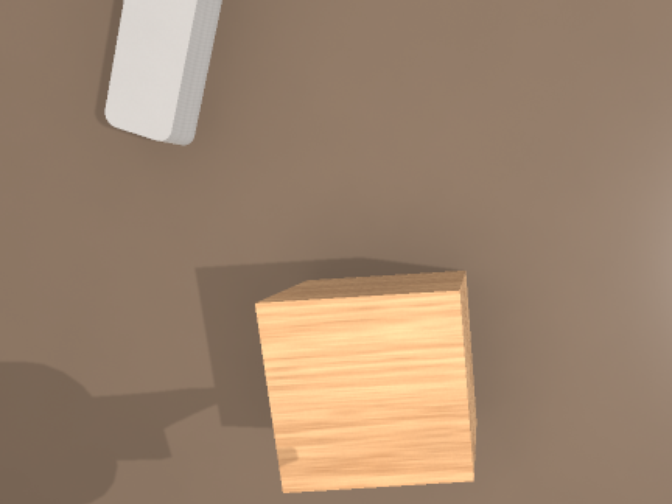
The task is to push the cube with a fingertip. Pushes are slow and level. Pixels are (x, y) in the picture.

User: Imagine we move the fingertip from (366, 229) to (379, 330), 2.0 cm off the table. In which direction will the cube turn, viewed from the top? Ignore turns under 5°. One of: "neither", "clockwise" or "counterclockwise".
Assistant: neither
